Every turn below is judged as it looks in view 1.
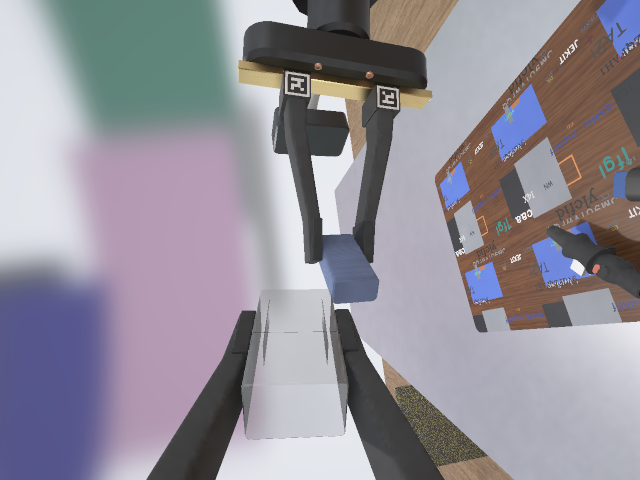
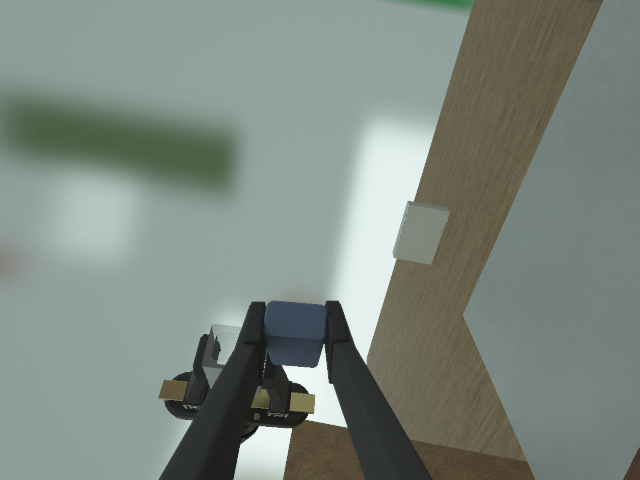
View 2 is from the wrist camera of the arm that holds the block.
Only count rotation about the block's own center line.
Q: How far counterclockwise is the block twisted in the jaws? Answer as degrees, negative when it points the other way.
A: 6

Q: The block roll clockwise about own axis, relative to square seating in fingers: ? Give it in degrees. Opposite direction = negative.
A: -6

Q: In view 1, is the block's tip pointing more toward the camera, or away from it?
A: Toward
